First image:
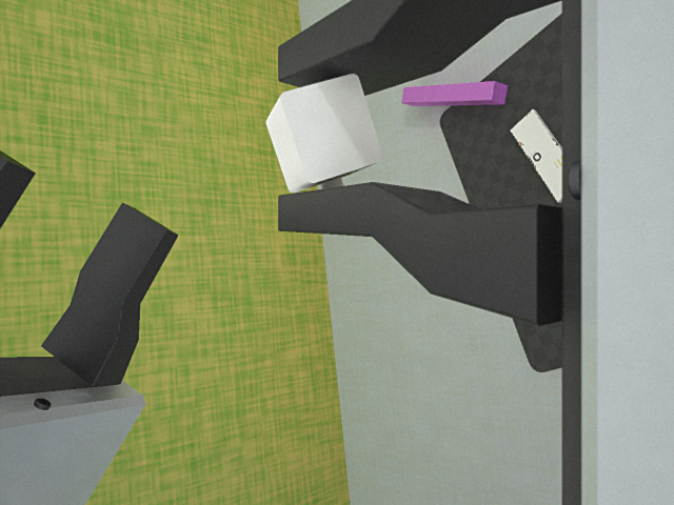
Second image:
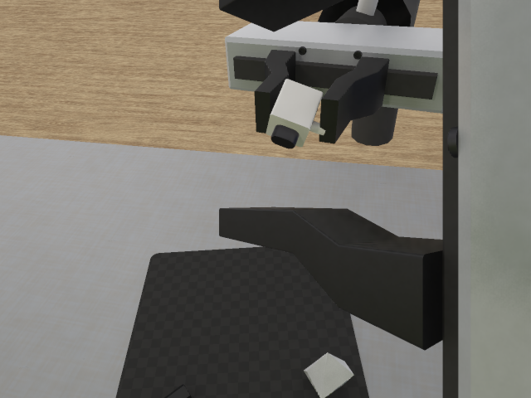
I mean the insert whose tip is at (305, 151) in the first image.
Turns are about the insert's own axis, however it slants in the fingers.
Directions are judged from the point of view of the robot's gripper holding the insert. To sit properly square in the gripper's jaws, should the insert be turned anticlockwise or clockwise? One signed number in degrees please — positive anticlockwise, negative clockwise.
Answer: -19.4

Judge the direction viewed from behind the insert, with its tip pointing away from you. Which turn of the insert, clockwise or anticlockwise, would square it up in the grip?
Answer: clockwise

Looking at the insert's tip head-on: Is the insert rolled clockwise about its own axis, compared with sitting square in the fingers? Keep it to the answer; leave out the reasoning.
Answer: yes

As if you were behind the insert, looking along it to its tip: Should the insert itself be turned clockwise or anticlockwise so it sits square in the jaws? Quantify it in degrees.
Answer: 19.4° clockwise

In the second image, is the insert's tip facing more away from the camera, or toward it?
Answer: toward
